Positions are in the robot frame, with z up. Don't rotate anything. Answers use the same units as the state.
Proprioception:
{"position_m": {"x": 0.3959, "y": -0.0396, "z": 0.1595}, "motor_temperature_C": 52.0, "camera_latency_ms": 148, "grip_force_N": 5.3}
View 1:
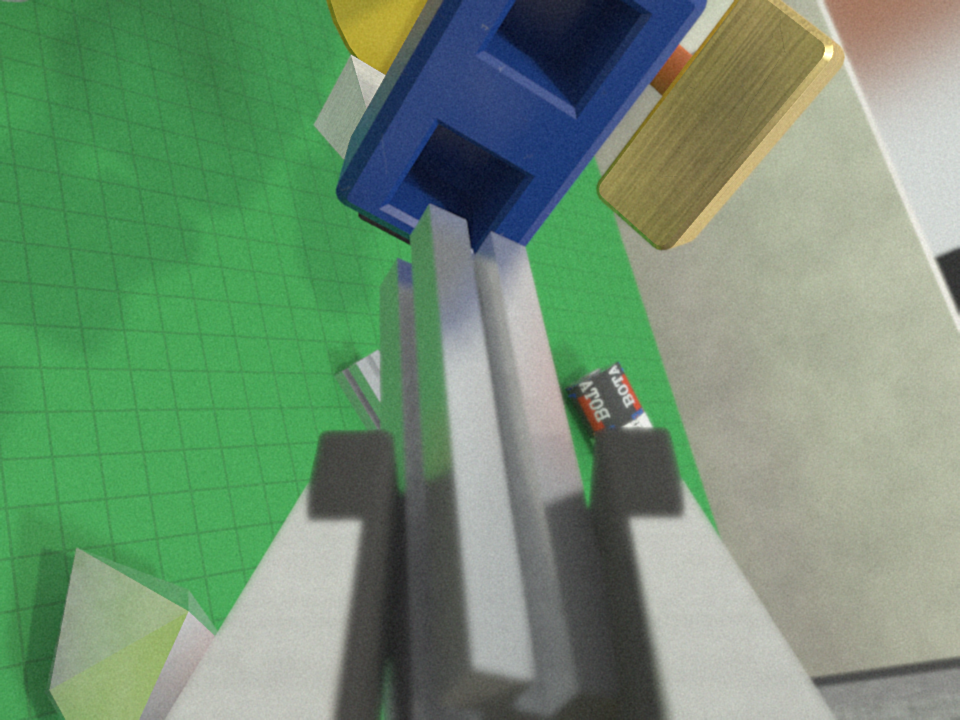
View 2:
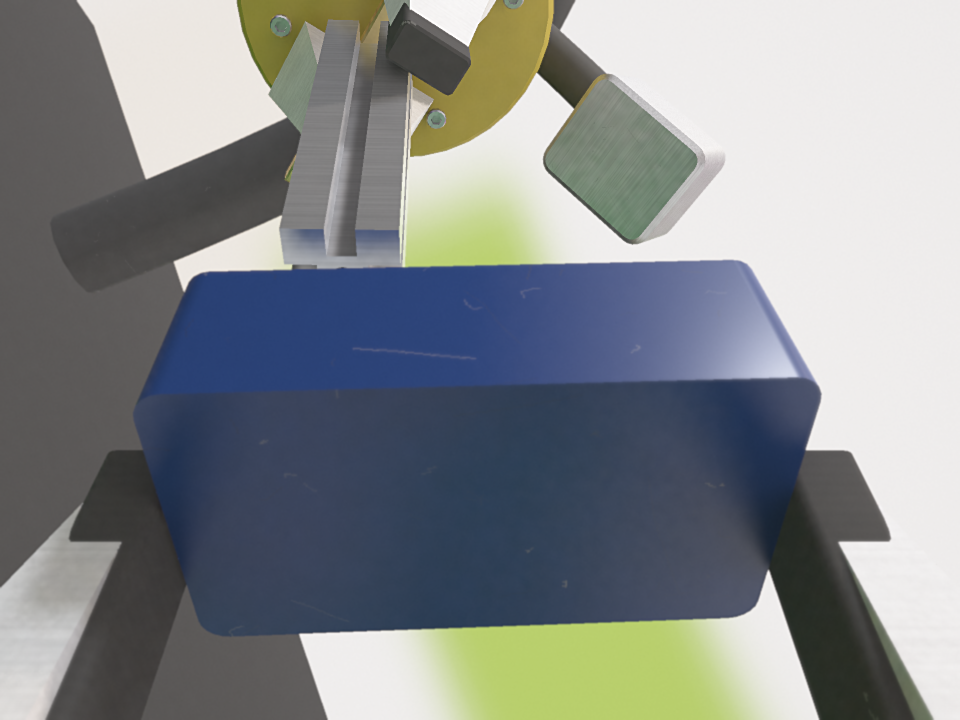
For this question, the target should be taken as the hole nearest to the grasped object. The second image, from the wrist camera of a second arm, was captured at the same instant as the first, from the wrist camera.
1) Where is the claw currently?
{"x": 0.3959, "y": -0.0396, "z": 0.1595}
